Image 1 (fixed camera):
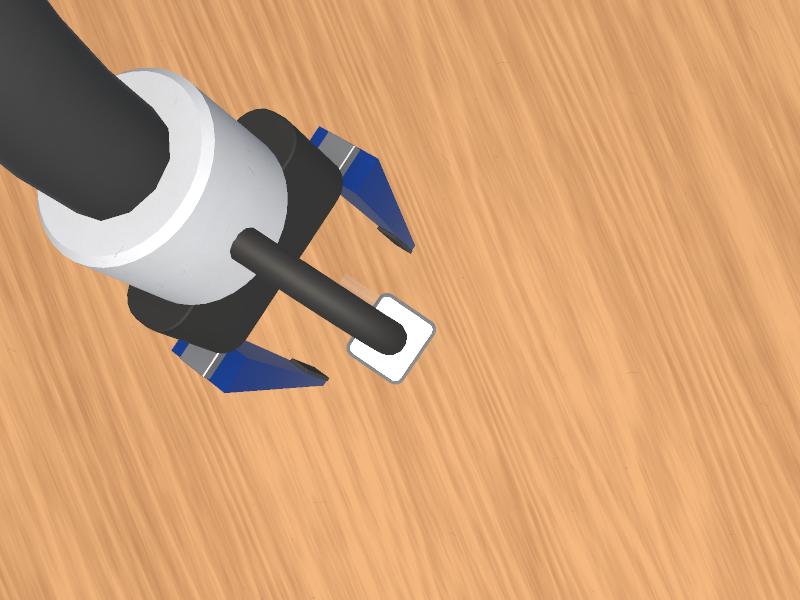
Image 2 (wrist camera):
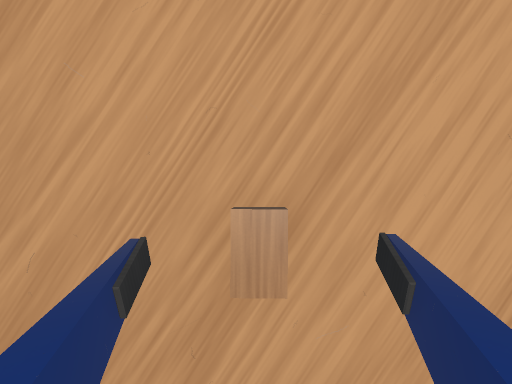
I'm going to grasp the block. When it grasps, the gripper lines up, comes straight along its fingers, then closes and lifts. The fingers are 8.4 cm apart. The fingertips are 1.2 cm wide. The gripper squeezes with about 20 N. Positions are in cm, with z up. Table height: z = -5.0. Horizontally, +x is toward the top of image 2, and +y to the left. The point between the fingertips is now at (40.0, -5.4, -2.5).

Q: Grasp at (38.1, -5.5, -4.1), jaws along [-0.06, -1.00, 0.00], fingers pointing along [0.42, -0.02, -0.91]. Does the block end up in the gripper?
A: Yes.
